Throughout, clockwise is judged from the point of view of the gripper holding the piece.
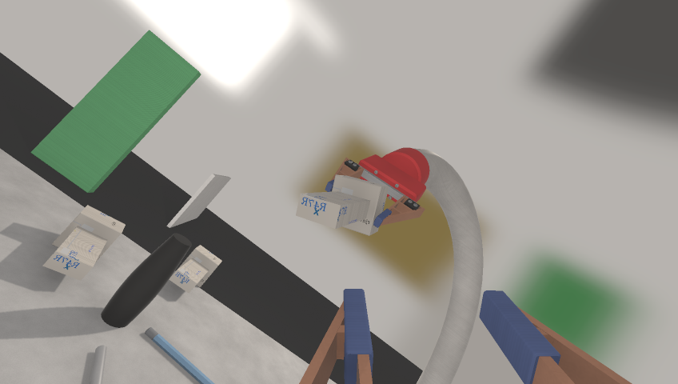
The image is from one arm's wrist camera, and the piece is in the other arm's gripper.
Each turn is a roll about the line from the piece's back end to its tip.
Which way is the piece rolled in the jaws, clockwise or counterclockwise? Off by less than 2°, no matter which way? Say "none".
Clockwise
